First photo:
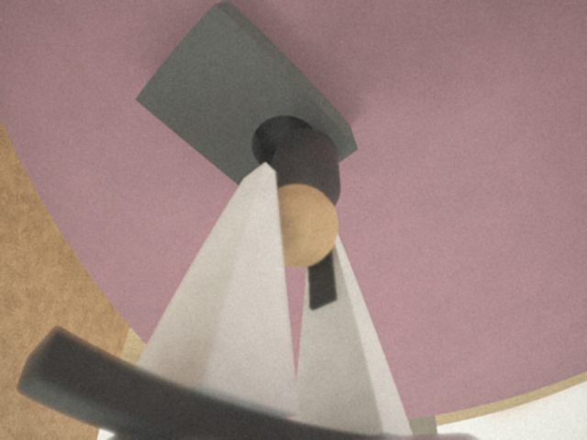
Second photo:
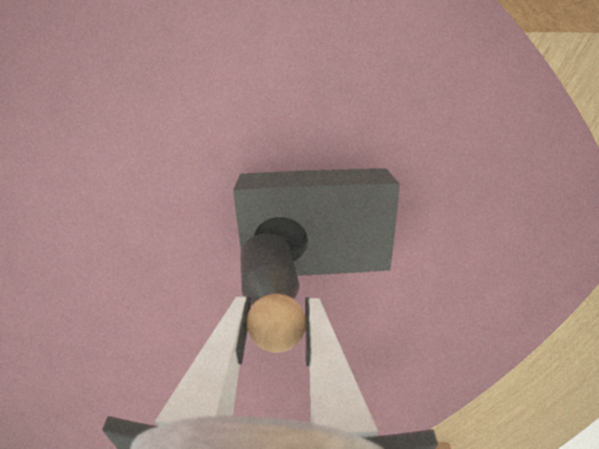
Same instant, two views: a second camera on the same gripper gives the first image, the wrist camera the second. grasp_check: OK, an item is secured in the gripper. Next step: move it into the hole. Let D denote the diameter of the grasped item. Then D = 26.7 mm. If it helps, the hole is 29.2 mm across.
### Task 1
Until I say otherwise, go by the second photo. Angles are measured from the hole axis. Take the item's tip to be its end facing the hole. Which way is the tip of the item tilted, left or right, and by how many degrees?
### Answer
Left, 8 degrees

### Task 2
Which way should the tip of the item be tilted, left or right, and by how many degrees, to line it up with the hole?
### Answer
Right, 8 degrees

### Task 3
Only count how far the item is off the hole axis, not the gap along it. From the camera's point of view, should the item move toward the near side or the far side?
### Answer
Toward the near side.

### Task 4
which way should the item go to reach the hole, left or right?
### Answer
right

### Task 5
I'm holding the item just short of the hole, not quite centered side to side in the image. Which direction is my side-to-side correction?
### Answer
Rightward.
